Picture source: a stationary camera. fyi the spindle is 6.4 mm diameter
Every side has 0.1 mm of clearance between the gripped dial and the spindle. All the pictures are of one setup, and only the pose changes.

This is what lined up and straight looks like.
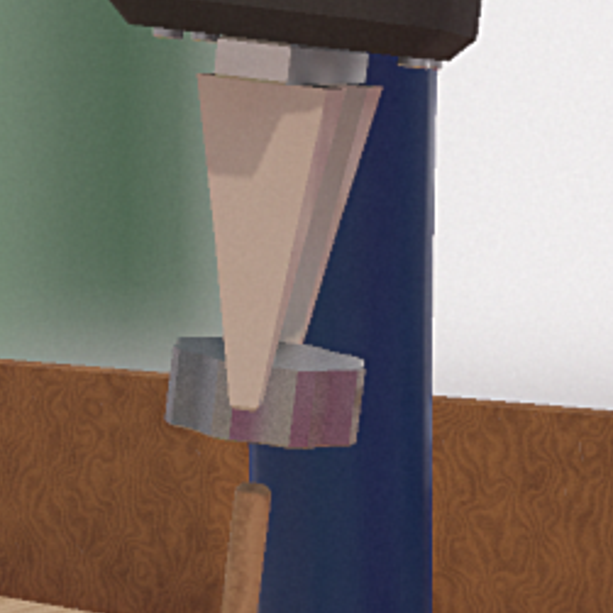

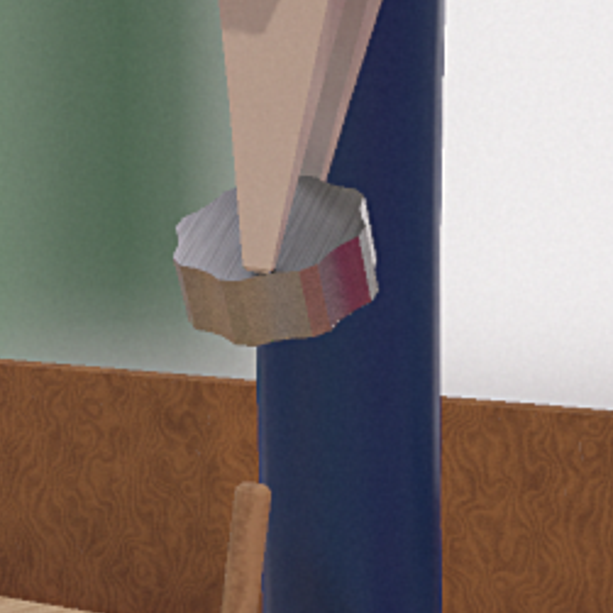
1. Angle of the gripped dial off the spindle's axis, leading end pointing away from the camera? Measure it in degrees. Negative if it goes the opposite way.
25
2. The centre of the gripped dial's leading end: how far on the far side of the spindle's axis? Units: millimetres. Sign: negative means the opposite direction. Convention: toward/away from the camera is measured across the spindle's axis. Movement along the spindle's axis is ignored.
3
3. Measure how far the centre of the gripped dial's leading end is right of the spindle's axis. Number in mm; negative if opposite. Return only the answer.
1
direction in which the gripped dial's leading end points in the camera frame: [0.19, 0.81, 0.56]

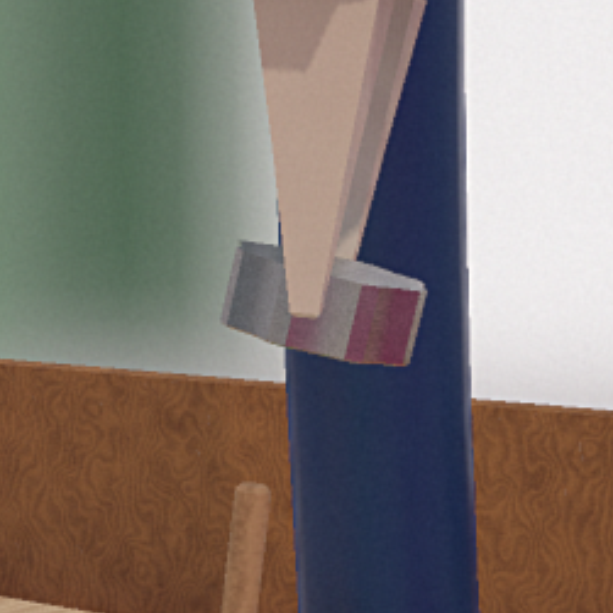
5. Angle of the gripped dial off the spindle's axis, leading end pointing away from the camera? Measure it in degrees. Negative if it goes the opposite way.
1
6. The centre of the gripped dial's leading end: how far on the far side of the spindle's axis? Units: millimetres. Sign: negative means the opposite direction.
0
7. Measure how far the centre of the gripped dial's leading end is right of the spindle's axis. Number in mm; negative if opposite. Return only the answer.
7
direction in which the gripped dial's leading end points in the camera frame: [-0.22, 0.96, 0.20]

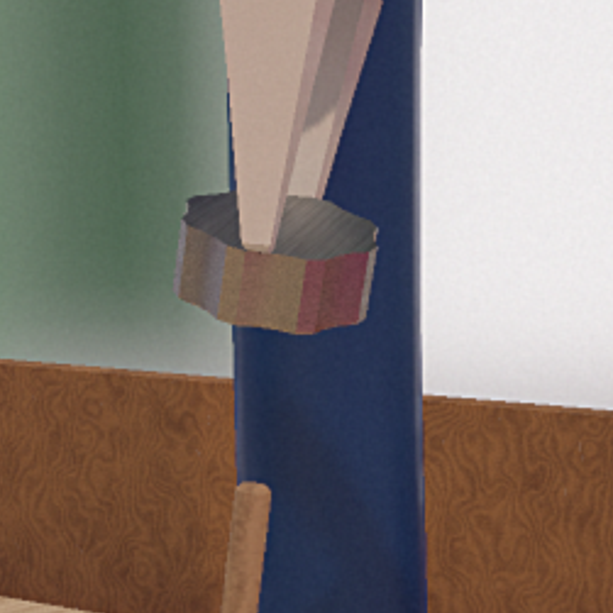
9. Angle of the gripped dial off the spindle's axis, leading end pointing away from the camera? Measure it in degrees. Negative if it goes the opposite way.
14
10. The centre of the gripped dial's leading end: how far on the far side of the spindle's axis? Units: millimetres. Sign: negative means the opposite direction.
-1
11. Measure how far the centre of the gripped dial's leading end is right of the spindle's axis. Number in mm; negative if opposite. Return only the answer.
-1
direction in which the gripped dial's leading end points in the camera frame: [-0.13, 0.90, 0.42]

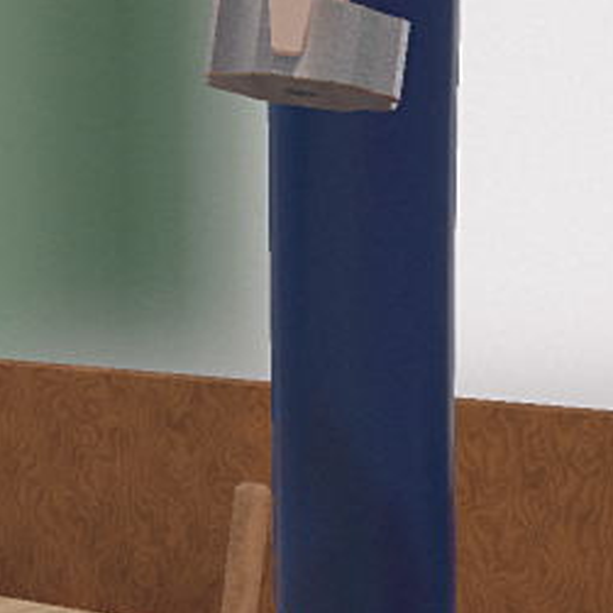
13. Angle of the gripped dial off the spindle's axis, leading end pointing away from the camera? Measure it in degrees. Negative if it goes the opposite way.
-9
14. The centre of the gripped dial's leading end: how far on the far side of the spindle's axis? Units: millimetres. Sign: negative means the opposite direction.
0
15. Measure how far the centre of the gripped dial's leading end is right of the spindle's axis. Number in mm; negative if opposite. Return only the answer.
0
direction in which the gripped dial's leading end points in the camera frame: [-0.13, 0.99, 0.02]

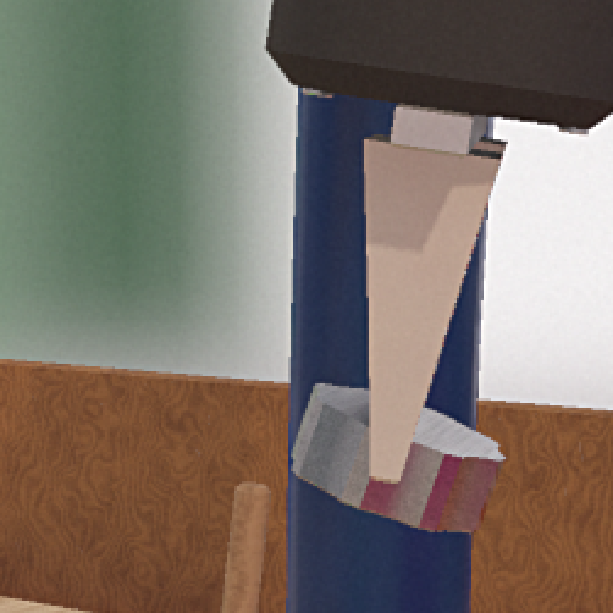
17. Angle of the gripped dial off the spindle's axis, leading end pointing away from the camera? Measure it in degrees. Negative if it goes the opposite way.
2
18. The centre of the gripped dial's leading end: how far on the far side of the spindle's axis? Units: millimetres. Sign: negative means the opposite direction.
-12
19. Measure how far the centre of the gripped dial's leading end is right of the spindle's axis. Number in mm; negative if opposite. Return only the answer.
22
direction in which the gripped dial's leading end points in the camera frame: [-0.31, 0.92, 0.22]

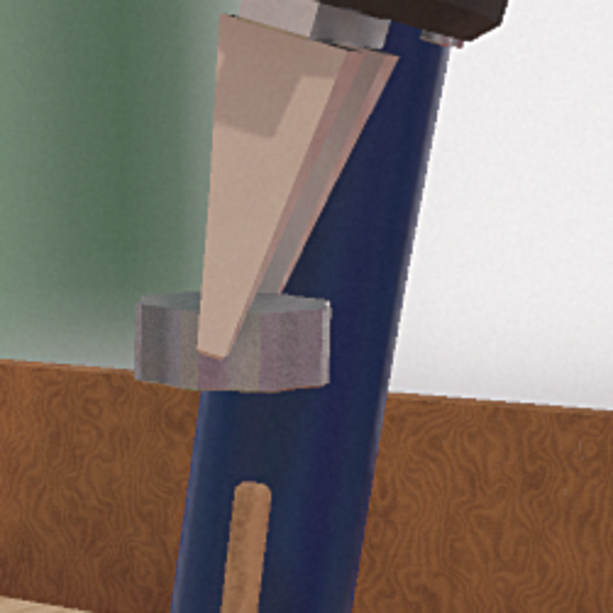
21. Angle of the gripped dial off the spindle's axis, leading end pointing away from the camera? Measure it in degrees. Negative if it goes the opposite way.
-1
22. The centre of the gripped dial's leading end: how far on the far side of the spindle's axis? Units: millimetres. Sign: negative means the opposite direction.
-2
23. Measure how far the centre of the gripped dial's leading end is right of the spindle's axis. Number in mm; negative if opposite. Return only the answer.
-6
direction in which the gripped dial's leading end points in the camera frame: [-0.02, 0.98, 0.17]
